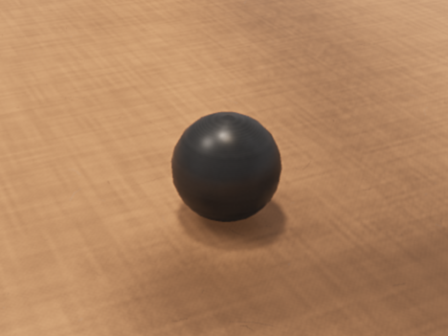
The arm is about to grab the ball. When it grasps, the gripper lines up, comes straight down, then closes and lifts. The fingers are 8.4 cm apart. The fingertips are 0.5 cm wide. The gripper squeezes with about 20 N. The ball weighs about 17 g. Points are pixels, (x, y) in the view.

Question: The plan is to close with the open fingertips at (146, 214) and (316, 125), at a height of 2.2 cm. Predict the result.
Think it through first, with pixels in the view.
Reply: Way in: clear.
The fingers overlap it by 1.5 cm from their tips.
Width at the pads: 3.5 cm
Once gripped, the pads press on it about 15° from head-on.
Weight: about 17 g
Center of mass: (226, 166), 0.7 cm horizontally from the middle of where it's gripped
The pads can hold that.
Answer: It's held firmly, and lifts cleanly.
